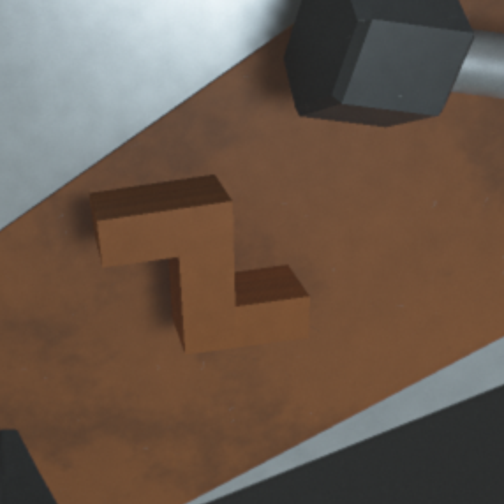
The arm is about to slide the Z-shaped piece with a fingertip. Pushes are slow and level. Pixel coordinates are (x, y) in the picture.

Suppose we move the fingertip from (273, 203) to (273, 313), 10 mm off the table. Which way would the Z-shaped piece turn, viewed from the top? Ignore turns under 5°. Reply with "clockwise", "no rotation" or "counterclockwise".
clockwise
